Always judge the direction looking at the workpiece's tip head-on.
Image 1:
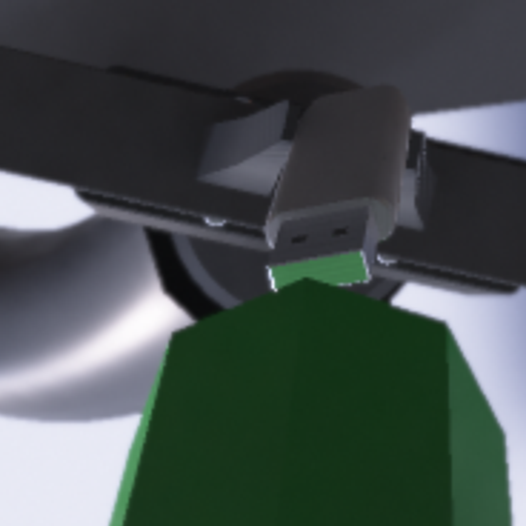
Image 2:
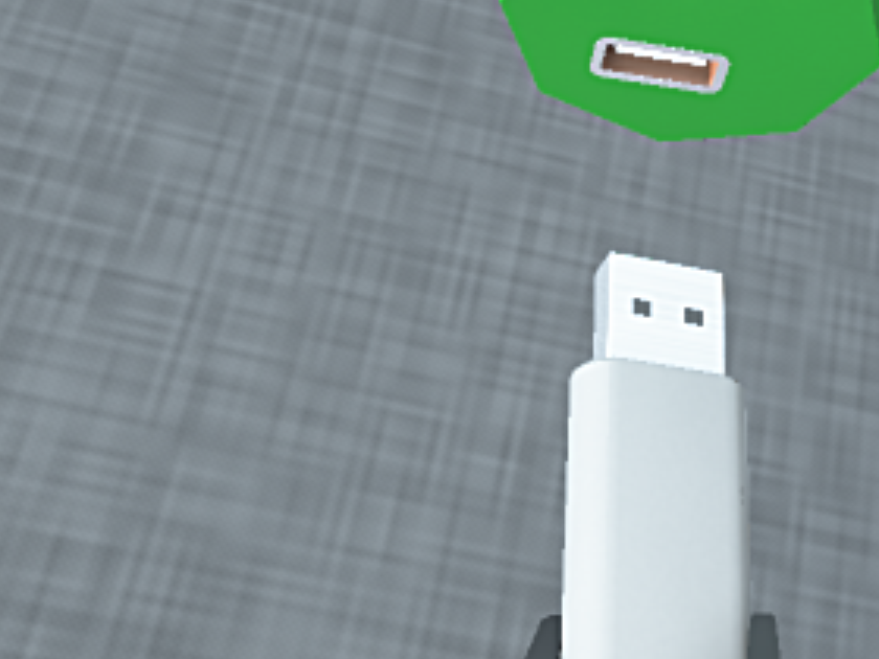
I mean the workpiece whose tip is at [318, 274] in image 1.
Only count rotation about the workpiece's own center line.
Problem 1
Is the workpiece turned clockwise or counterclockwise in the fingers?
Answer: counterclockwise
